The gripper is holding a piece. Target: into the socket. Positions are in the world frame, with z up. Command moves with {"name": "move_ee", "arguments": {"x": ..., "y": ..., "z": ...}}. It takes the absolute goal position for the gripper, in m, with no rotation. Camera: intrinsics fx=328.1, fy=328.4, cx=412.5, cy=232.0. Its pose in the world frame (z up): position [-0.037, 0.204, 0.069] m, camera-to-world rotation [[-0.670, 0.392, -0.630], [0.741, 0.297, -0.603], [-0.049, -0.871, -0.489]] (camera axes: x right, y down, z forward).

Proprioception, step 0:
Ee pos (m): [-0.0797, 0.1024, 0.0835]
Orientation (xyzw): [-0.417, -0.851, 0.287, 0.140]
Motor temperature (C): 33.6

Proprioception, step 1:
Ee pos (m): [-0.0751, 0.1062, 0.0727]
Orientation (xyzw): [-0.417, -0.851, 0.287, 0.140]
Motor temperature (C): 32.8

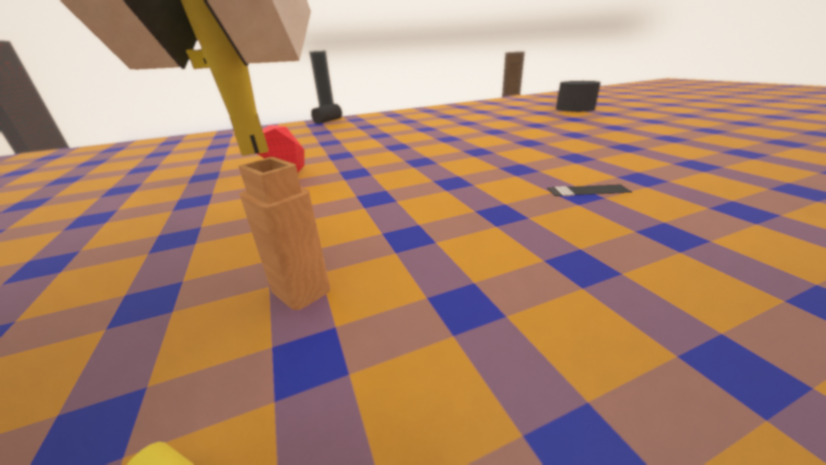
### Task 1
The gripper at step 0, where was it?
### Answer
[-0.0797, 0.1024, 0.0835]
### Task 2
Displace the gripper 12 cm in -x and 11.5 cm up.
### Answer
{"name": "move_ee", "arguments": {"x": -0.1951, "y": 0.1062, "z": 0.1877}}
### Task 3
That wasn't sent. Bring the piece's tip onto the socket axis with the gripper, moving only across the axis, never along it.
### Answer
{"name": "move_ee", "arguments": {"x": -0.0747, "y": 0.1126, "z": 0.0727}}
